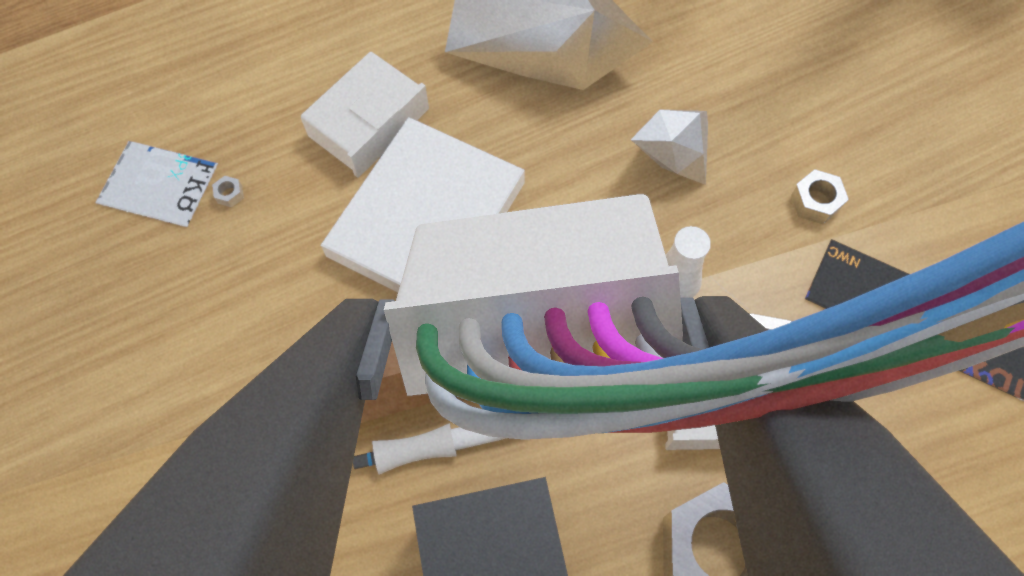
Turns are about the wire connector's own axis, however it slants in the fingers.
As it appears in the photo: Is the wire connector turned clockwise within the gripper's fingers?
no
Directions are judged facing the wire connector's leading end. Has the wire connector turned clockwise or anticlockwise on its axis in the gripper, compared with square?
clockwise
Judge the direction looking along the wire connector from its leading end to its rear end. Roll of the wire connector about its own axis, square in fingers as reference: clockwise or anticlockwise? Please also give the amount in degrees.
8 degrees clockwise
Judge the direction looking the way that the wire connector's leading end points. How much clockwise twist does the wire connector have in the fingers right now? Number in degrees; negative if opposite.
-8
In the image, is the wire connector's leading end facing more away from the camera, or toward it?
away
